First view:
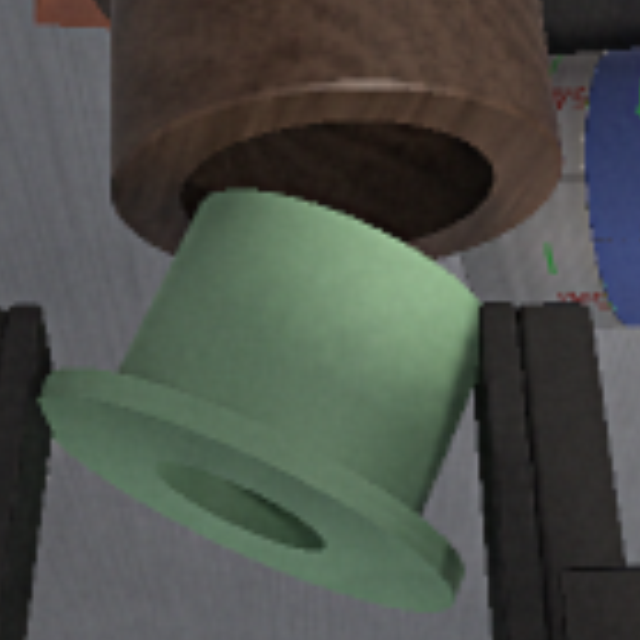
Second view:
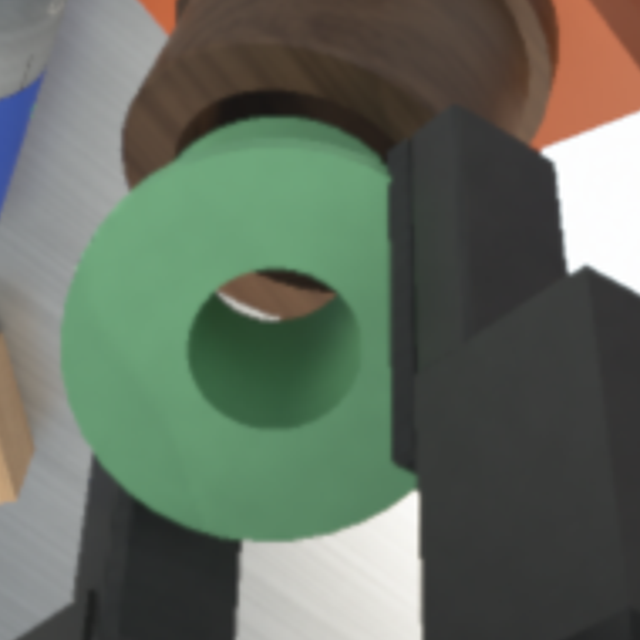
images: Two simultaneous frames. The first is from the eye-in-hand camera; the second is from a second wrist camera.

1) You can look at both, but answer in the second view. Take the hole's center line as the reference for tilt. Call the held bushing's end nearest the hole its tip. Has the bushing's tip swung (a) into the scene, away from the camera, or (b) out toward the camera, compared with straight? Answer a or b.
a

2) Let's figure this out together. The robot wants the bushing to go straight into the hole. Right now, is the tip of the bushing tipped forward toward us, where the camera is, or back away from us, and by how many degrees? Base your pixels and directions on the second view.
Back away from us, 26 degrees.

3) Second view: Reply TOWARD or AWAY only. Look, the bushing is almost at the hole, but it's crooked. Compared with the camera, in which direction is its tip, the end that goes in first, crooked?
AWAY

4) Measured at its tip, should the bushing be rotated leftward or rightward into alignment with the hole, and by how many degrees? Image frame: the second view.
Rightward, 8°

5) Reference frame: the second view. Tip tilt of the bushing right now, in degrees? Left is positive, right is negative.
+8°

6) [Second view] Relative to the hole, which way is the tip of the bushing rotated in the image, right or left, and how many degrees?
Left, 8 degrees
